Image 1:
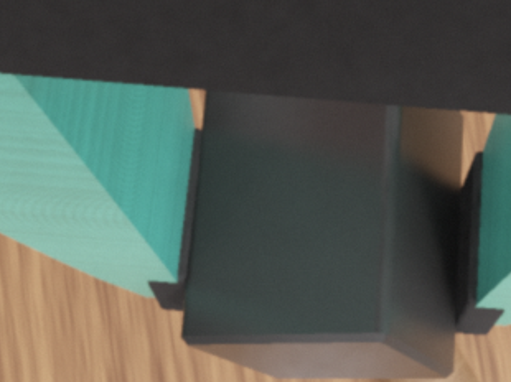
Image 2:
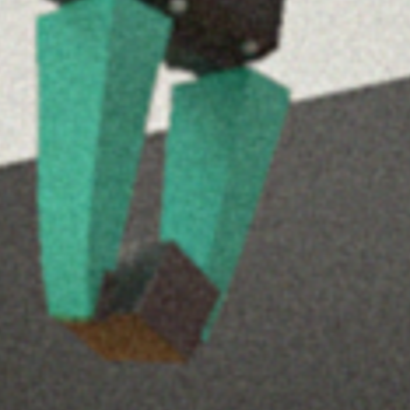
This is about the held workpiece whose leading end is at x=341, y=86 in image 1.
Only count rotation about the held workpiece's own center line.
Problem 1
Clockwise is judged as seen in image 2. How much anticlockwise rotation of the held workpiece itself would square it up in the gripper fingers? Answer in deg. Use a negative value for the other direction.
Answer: 25
